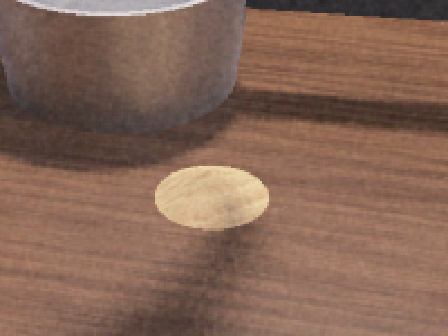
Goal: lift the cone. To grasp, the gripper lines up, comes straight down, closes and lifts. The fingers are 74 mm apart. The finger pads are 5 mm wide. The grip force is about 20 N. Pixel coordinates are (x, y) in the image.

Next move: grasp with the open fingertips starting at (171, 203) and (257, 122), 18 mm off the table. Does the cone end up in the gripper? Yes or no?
No
